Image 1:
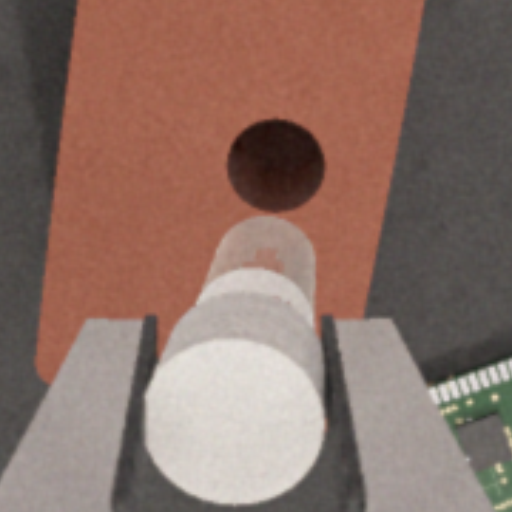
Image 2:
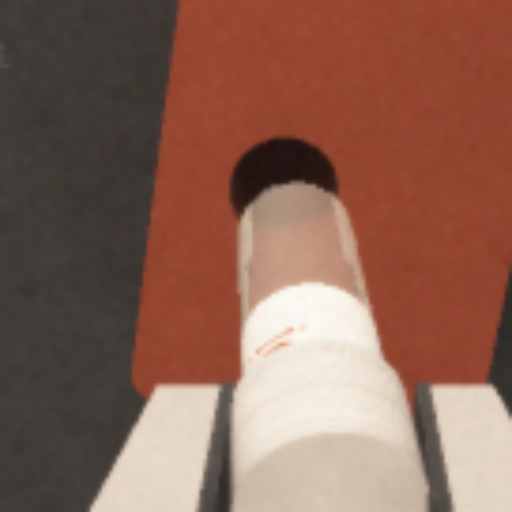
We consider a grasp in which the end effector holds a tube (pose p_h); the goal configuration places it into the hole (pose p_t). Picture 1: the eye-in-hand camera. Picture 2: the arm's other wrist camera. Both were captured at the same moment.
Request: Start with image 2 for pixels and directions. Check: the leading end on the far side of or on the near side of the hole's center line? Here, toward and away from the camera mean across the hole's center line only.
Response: near side
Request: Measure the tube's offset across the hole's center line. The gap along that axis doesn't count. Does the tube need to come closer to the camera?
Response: No.
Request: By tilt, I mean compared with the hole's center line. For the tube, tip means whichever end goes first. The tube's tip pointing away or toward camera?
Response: toward
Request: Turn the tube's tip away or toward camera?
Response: away
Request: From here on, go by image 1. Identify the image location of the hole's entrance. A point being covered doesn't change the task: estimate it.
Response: x=275, y=166
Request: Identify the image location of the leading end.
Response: x=265, y=263
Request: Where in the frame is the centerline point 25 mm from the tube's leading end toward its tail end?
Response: x=253, y=321
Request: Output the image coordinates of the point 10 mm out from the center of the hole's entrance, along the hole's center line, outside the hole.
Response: x=273, y=186
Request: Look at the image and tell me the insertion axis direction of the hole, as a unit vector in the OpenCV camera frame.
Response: [0.07, -0.16, 0.99]
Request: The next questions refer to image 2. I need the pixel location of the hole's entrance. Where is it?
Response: x=284, y=190
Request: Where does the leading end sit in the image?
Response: x=294, y=232
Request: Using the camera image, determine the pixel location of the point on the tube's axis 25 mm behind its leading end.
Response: x=308, y=336
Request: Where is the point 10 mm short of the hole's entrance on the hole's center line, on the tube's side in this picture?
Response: x=286, y=211
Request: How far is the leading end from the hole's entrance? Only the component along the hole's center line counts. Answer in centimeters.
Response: 3.1 cm
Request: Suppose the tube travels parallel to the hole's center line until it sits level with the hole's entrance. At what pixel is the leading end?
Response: x=285, y=164
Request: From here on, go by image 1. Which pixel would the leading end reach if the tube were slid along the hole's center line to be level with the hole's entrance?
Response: x=274, y=189
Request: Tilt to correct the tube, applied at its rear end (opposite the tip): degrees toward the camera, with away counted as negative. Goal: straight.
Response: -7°
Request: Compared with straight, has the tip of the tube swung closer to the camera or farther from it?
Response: farther
